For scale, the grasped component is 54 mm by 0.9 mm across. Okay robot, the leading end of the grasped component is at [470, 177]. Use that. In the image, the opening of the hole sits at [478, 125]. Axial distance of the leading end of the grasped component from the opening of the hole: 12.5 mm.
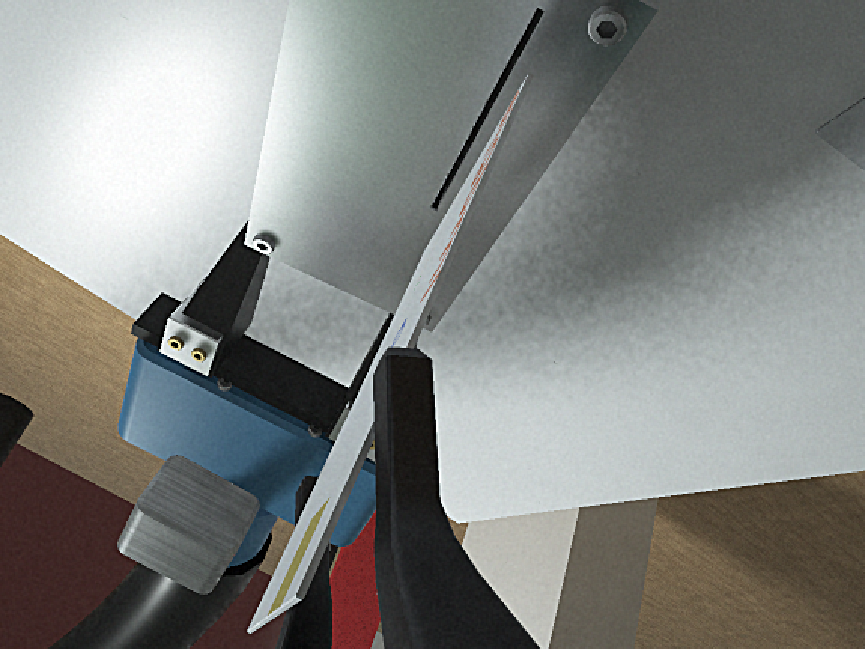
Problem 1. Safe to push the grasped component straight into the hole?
No. Tilt the grasped component's tail end 2° to the right and 2° nearer to the camera, pivoting on its tip. Shift the grasped component 2.3 mm to the left and 1.1 mm nearer to the camera. Then slide it straight in.

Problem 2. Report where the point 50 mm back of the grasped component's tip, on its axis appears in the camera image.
[369, 397]

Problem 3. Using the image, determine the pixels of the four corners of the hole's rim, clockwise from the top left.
[534, 13], [541, 17], [437, 207], [432, 204]

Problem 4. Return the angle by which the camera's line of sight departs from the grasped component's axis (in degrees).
47°

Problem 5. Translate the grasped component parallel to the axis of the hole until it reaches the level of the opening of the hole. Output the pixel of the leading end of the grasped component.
[487, 134]
